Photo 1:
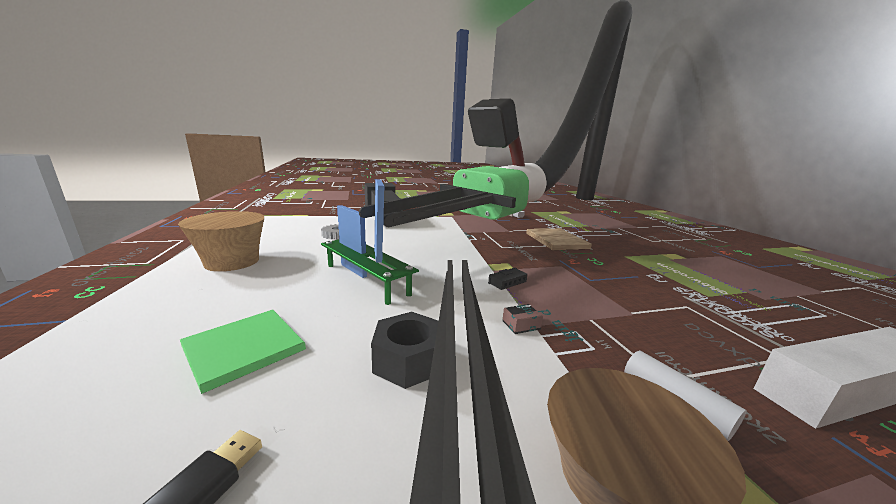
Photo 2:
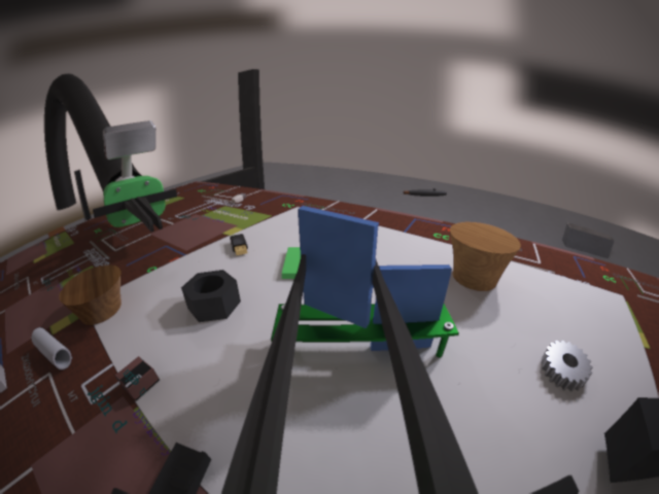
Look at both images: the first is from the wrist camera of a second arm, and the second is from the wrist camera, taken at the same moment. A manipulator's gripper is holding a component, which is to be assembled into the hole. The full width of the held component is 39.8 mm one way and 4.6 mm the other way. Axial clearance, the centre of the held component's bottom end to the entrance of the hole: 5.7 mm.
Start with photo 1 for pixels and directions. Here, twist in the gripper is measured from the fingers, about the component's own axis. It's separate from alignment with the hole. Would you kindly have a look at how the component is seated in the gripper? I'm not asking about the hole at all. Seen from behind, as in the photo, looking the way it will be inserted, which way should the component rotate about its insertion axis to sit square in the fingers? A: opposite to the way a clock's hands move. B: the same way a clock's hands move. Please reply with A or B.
A
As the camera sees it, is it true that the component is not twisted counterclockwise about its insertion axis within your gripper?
Yes
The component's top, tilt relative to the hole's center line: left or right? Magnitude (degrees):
3° right
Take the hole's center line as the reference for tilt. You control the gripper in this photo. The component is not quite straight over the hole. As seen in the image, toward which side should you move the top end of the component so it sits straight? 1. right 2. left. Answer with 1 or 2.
2
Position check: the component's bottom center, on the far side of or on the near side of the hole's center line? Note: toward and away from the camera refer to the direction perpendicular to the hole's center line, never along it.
far side
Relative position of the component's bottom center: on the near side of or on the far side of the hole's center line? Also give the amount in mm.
2.4 mm to the far side
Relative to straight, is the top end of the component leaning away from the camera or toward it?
It leans 2 degrees away from the camera.
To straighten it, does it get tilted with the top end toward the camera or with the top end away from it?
Top toward
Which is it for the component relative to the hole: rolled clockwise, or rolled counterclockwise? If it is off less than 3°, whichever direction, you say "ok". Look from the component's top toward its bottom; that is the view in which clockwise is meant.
clockwise
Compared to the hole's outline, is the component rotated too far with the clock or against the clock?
with
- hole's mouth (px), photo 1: [380, 261]
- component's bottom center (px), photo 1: [377, 254]
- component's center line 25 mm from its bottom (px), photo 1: [378, 225]
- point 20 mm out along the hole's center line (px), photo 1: [379, 238]
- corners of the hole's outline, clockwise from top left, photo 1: [364, 255], [369, 254], [397, 268], [391, 270]
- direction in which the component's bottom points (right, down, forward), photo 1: [-0.09, 0.95, 0.31]
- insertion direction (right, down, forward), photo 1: [-0.05, 0.94, 0.35]
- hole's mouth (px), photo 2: [330, 321]
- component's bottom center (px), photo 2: [335, 313]
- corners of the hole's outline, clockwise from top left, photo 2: [295, 317], [365, 317], [366, 323], [294, 324]
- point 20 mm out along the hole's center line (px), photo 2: [330, 293]
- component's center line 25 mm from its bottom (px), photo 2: [335, 277]
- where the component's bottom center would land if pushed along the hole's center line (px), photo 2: [335, 321]
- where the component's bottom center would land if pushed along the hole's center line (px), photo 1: [378, 260]
